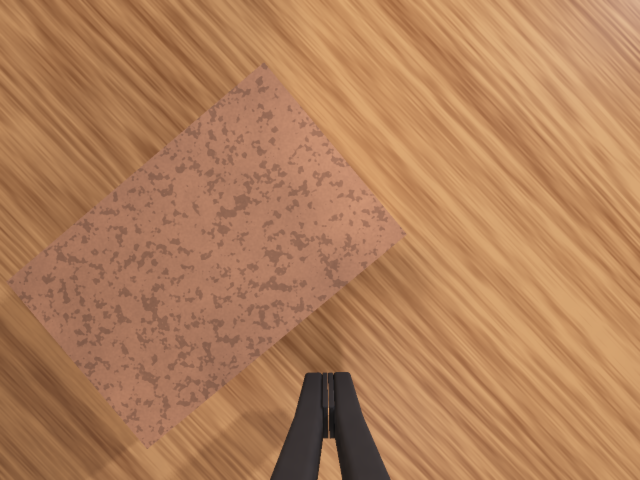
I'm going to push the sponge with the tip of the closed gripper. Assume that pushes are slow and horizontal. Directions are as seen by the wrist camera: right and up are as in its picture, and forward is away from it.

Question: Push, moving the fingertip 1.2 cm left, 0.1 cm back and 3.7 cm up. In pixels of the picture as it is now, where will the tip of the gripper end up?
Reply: (291, 271)

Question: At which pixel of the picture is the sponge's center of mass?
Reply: (218, 255)

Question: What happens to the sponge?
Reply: It slides, and turns counterclockwise by about 15° (seen from above).
